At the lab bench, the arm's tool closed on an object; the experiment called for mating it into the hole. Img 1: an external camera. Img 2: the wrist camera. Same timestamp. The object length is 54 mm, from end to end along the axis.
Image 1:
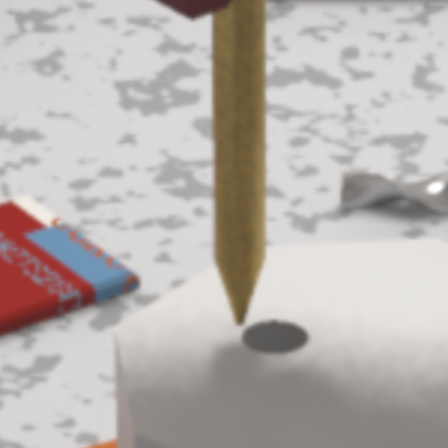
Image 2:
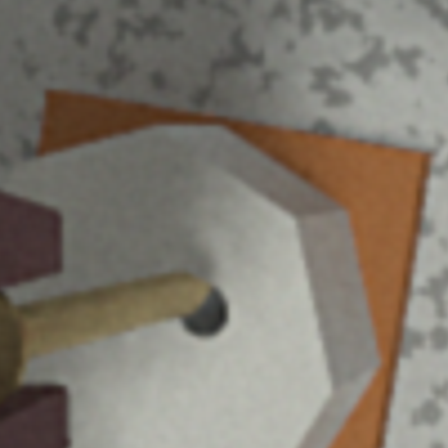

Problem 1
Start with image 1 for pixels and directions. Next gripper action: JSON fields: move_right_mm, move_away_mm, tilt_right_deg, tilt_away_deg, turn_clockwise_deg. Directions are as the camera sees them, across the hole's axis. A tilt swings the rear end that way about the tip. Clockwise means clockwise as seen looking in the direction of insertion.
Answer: {"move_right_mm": 3.7, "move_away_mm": 0.7, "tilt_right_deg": 0, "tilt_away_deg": 0, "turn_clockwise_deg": 0}
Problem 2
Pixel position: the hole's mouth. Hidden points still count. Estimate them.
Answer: [275, 337]
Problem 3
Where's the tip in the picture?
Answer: [239, 323]
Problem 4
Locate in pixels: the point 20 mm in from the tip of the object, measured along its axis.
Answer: [239, 156]
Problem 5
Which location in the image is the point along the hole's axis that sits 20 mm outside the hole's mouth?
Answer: [275, 170]
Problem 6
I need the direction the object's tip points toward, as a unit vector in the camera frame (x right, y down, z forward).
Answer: [-0.07, 0.84, 0.53]
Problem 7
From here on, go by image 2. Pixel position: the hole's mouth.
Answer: [203, 310]
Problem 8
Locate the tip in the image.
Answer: [209, 286]
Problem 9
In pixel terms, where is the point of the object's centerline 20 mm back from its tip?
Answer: [136, 304]
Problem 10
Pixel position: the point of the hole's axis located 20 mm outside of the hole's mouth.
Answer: [130, 331]
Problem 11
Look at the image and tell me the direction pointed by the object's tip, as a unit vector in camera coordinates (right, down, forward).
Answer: [0.33, -0.03, 0.94]
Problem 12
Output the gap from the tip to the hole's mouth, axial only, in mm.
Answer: 2 mm
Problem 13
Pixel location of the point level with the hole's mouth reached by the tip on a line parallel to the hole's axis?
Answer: [216, 284]
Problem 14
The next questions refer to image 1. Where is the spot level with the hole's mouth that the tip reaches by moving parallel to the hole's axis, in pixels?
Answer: [239, 340]
